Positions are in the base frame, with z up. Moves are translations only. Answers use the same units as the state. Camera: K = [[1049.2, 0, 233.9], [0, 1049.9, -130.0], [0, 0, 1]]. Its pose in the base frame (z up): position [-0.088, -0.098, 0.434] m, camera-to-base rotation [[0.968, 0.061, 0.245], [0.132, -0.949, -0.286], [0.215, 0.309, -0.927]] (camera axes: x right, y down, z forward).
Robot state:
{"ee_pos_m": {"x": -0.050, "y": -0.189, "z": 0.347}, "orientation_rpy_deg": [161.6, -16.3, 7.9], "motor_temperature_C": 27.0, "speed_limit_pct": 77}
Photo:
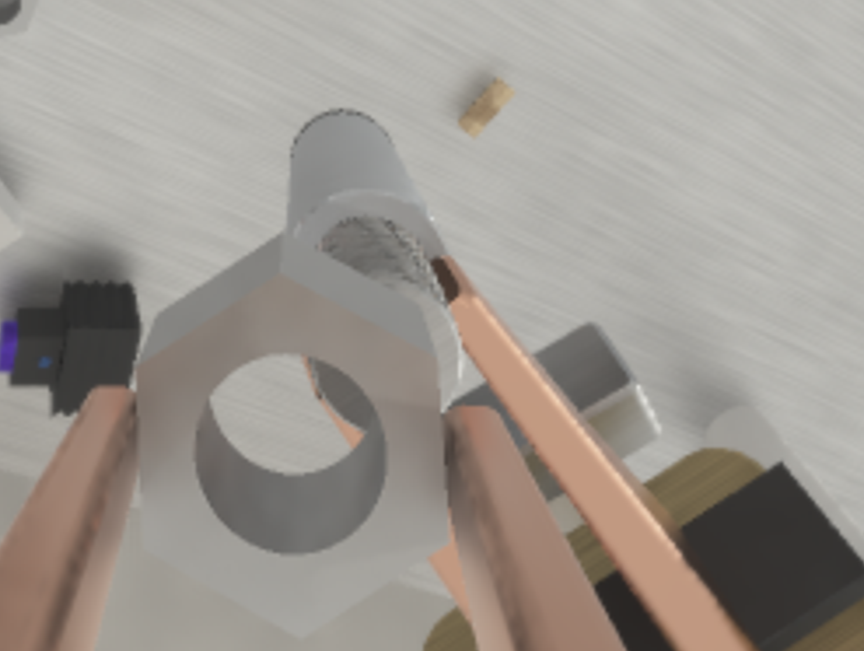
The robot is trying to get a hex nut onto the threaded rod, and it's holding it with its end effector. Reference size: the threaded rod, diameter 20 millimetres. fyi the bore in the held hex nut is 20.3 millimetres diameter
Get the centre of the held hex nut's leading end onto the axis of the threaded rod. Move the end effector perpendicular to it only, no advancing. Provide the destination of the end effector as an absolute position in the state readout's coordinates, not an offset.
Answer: {"x": -0.039, "y": -0.186, "z": 0.349}
